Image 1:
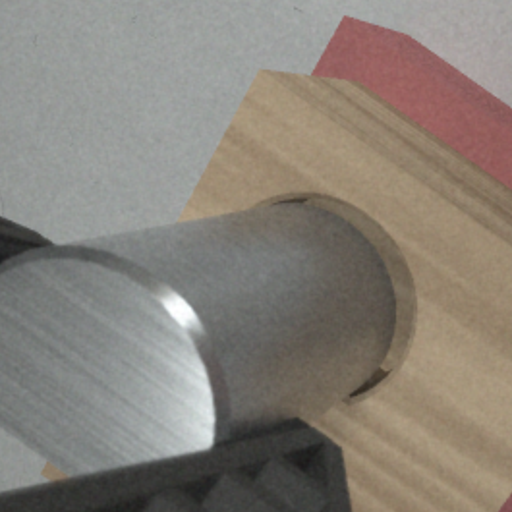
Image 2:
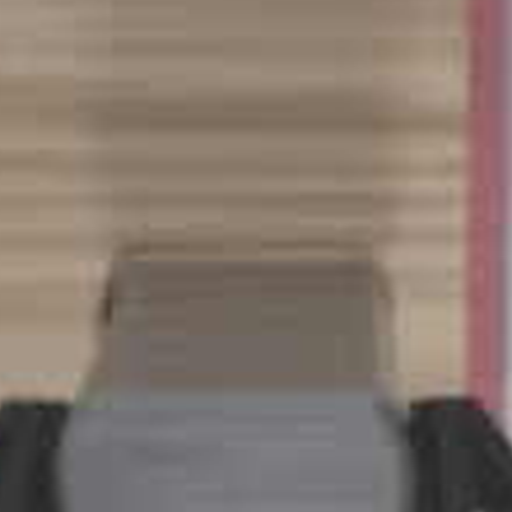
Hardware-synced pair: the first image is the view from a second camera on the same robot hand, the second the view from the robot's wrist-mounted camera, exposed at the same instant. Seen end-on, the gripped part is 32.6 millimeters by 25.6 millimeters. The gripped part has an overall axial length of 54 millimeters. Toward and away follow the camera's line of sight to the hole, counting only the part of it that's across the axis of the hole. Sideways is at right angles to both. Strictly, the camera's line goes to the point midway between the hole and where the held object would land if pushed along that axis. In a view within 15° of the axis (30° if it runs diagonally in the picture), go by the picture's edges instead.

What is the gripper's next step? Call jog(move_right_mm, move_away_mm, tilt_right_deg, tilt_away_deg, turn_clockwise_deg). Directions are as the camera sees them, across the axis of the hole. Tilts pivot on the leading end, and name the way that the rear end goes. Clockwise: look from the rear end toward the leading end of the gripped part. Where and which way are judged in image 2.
jog(-0.7, 0.3, 0, 0, 0)
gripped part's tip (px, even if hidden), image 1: (302, 303)
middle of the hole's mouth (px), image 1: (310, 303)
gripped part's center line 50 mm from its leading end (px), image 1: (102, 391)
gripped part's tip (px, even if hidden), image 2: (250, 338)
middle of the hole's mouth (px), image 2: (244, 336)
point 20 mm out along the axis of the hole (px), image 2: (238, 384)
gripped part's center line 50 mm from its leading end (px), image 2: (235, 480)
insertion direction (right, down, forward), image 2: [-0.03, -0.19, 0.98]
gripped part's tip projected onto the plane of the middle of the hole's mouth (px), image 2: (250, 334)
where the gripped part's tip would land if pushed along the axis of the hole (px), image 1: (306, 301)
